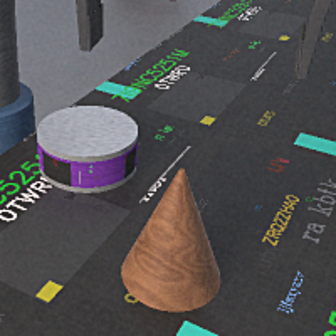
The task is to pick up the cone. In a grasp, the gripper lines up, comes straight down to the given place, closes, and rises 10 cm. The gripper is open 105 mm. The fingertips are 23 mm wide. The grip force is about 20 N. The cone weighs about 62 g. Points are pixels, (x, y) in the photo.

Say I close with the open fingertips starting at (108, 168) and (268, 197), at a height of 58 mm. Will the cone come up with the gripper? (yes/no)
no
